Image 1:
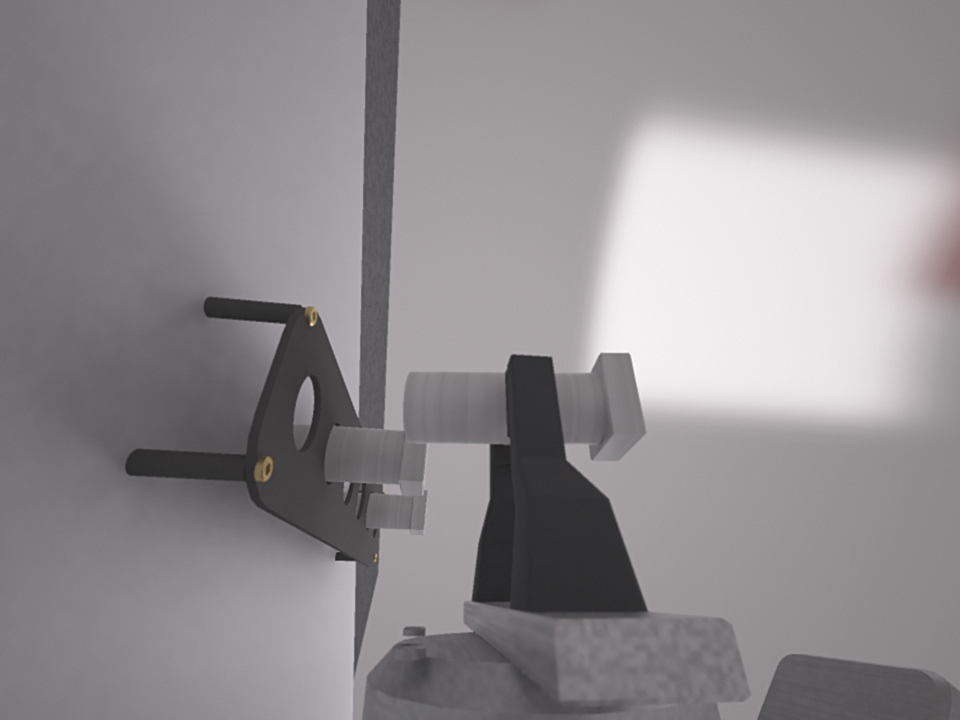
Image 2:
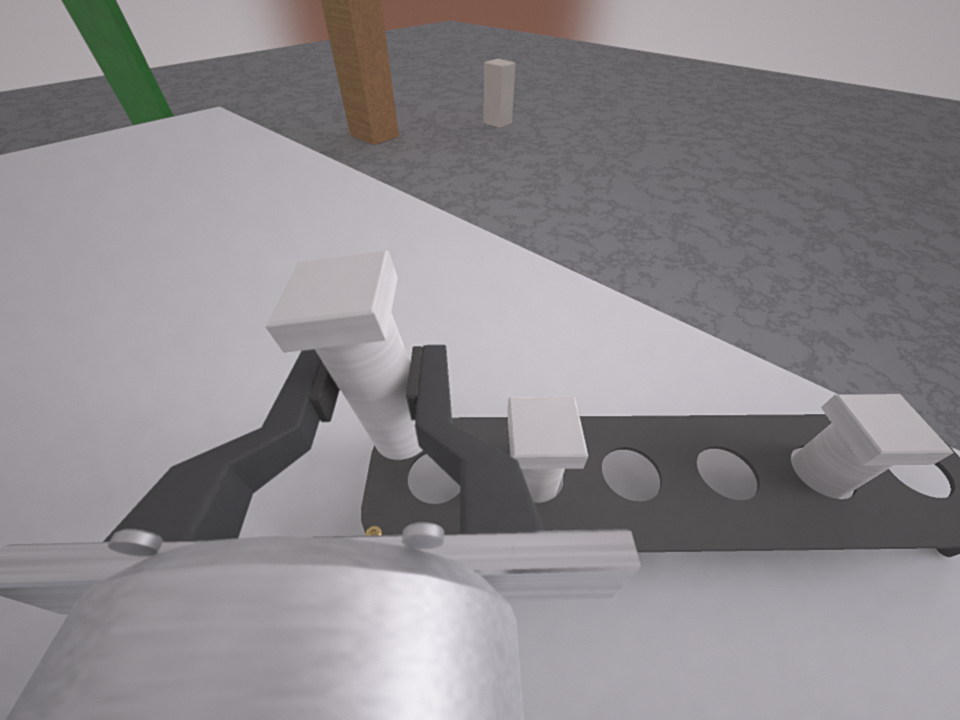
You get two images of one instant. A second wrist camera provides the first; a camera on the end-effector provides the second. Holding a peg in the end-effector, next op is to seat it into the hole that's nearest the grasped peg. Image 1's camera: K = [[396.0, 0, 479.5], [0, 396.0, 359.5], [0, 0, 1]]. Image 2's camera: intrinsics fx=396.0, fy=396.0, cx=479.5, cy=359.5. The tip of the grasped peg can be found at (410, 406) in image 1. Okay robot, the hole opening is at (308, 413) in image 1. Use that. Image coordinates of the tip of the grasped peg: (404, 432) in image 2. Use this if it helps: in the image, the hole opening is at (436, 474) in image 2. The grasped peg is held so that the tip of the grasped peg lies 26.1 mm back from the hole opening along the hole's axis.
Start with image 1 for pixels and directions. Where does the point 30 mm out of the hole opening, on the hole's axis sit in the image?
(426, 421)
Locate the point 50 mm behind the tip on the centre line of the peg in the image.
(615, 408)
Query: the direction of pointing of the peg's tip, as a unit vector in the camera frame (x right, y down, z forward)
[-1.00, -0.01, 0.02]
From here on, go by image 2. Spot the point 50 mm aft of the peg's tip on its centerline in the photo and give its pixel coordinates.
(336, 294)
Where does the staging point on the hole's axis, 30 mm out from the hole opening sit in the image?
(428, 425)
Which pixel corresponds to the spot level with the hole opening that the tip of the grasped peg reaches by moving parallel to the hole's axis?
(414, 474)
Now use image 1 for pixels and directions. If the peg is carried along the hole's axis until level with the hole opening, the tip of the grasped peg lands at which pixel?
(301, 399)
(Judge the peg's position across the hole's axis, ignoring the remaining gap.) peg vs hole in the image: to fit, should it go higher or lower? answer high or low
low
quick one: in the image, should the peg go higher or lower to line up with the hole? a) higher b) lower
b
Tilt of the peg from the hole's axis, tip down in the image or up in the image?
Down
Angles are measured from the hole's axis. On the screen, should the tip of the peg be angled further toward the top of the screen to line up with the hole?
Yes
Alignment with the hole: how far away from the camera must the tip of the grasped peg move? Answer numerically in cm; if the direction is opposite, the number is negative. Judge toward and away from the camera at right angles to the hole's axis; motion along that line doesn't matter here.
+0.7
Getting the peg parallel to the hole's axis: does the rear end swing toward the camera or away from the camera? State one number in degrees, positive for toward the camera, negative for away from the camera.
-7
